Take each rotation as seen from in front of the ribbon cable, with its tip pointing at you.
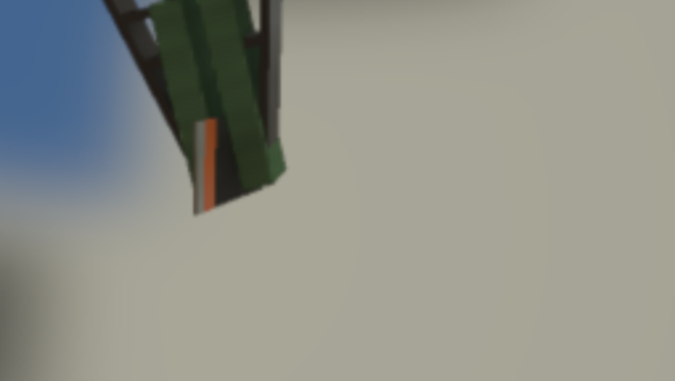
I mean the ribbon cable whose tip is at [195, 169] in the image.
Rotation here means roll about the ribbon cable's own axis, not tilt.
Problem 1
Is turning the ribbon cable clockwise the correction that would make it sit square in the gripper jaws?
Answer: No
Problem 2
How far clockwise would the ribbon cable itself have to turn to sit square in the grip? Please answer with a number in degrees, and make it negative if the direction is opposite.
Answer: -12
